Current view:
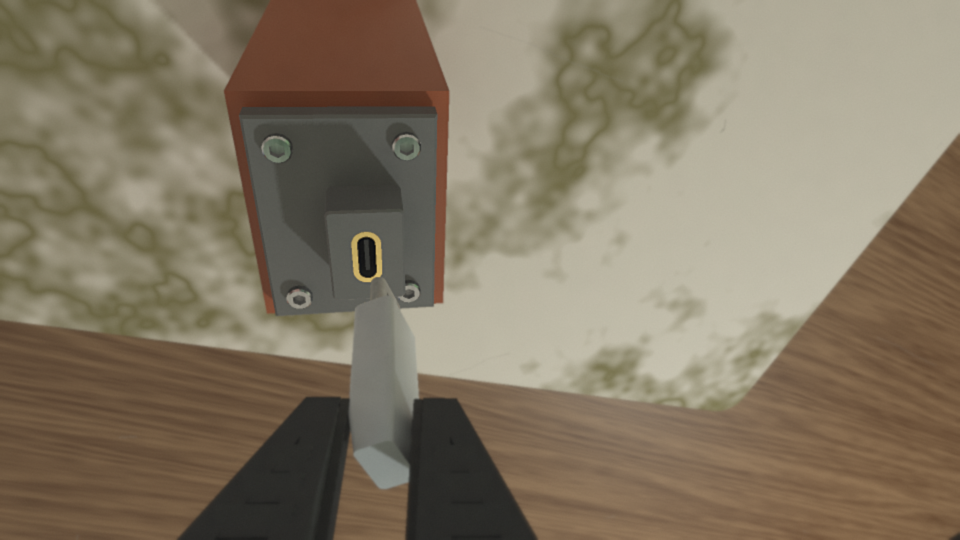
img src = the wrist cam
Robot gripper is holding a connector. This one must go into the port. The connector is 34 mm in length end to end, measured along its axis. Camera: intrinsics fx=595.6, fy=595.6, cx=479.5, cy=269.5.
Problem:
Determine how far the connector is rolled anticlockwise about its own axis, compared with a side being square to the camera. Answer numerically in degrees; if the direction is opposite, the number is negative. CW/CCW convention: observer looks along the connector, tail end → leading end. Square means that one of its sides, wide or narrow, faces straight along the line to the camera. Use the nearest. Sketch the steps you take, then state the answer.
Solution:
Across its leading end, its midline runs from (378,297) to (392,292)
Square to the camera, that would run from (378,294) to (393,294)
So it's rolled about 23° anticlockwise
Answer: +23
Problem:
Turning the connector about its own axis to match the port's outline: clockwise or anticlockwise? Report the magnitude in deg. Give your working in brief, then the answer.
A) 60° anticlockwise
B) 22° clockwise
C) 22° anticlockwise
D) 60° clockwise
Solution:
Across its leading end, its midline runs from (378,297) to (392,292)
Matched to the port, that would run from (378,295) to (393,294)
So it's rolled about 22° anticlockwise
Answer: B
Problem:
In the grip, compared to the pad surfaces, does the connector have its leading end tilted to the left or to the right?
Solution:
left
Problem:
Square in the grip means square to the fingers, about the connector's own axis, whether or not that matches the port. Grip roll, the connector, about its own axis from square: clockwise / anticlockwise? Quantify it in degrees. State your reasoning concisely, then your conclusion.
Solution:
Across its leading end, its midline runs from (378,297) to (392,292)
Square in the fingers, that would run from (378,295) to (393,294)
So it's rolled about 22° anticlockwise
Answer: 22° anticlockwise
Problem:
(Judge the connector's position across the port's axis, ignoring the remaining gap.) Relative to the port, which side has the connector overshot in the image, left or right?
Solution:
Right
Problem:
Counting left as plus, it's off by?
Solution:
-2.9 mm
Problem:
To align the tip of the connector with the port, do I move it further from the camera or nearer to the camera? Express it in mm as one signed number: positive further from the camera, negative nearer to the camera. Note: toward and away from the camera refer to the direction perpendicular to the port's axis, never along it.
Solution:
-0.1
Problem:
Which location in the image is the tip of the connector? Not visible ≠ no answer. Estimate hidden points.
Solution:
(385,294)
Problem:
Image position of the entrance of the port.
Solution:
(367,257)
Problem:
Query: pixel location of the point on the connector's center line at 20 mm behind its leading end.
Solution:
(385,383)
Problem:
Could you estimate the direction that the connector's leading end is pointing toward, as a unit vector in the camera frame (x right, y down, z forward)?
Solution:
[-0.13, -0.58, 0.80]
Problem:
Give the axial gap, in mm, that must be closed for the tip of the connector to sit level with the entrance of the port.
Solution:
11.0 mm
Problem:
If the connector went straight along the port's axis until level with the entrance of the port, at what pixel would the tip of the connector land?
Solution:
(383,257)
